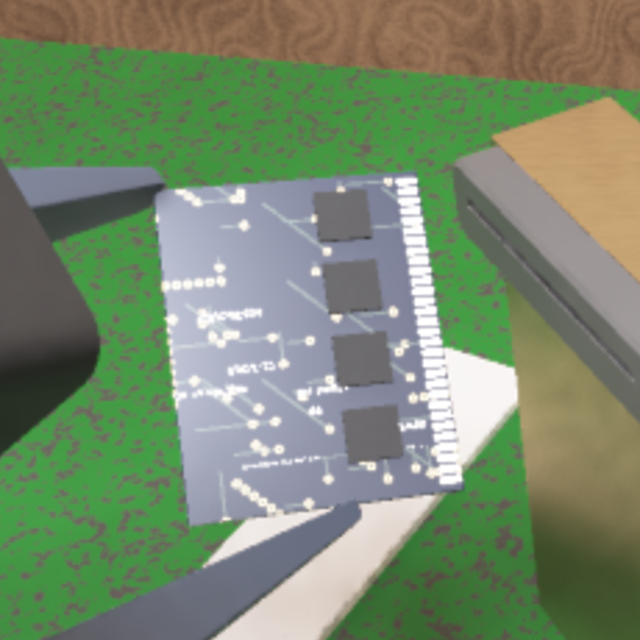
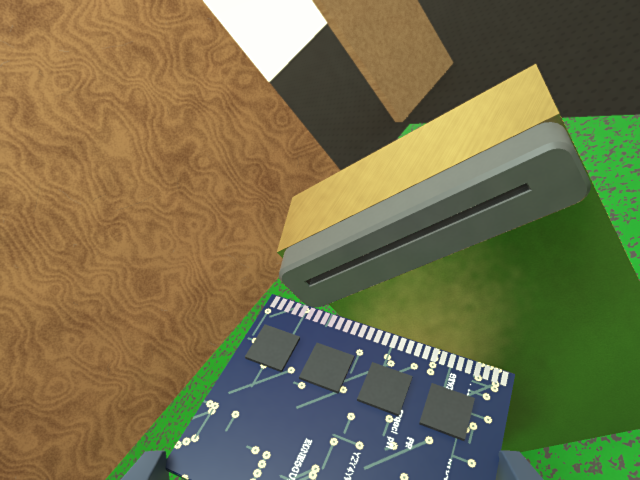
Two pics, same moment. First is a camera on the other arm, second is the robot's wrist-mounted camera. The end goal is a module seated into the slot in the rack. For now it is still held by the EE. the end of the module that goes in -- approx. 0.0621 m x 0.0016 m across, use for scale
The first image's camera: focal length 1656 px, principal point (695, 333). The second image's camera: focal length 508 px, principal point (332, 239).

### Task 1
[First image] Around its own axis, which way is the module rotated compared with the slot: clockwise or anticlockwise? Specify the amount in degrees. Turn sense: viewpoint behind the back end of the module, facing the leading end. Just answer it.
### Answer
clockwise, 36°
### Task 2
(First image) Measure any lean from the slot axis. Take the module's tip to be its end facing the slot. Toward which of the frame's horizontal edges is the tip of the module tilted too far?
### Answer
Toward the bottom edge
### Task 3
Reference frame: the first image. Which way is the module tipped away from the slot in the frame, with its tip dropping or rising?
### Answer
dropping
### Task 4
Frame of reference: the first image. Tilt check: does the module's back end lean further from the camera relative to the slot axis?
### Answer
yes
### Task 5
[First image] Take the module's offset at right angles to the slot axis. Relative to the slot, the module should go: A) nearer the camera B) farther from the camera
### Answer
A
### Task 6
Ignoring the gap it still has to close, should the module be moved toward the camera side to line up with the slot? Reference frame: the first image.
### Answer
Yes
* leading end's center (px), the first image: (439, 326)
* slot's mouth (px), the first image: (545, 283)
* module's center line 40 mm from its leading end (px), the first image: (216, 350)
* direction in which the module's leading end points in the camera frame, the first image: [0.95, -0.10, 0.29]
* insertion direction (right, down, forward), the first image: [0.84, -0.35, 0.41]
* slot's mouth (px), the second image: (405, 241)
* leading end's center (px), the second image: (385, 332)
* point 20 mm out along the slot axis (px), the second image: (404, 301)
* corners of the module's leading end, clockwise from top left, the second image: (276, 294), (510, 371), (508, 375), (276, 298)
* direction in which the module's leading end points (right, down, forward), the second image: [0.39, -0.66, 0.65]
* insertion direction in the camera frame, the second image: [0.11, -0.66, 0.75]
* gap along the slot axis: 16.5 mm
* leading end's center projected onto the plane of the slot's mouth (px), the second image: (387, 284)
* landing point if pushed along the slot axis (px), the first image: (518, 296)
